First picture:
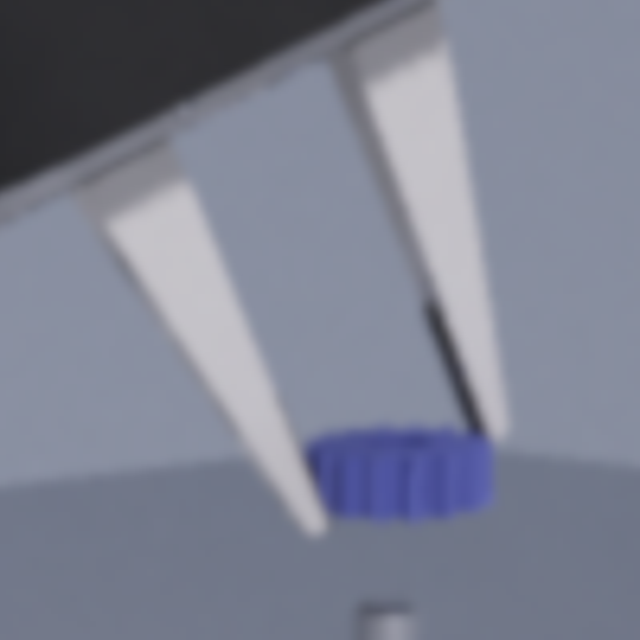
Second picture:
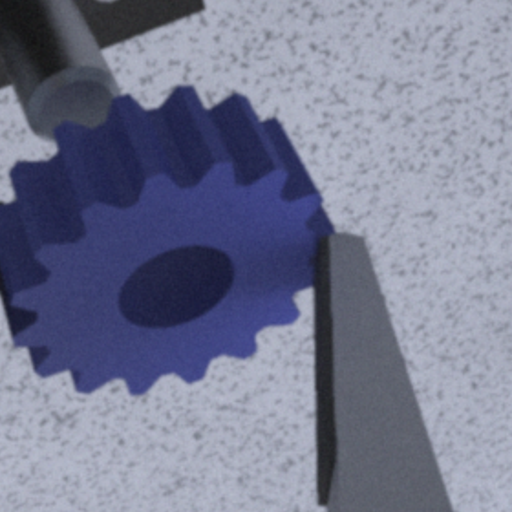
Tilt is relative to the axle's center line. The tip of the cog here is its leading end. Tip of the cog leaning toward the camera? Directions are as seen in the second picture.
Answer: Yes
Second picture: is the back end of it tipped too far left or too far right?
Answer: left
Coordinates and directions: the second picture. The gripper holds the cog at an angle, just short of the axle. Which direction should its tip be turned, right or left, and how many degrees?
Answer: Left, 3 degrees
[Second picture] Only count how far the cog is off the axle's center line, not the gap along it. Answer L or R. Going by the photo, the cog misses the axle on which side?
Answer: R
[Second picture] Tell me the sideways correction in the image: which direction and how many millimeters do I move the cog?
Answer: Left, 2 mm
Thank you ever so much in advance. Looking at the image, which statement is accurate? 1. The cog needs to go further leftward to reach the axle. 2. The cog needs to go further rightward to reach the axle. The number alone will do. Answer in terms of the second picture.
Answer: 1
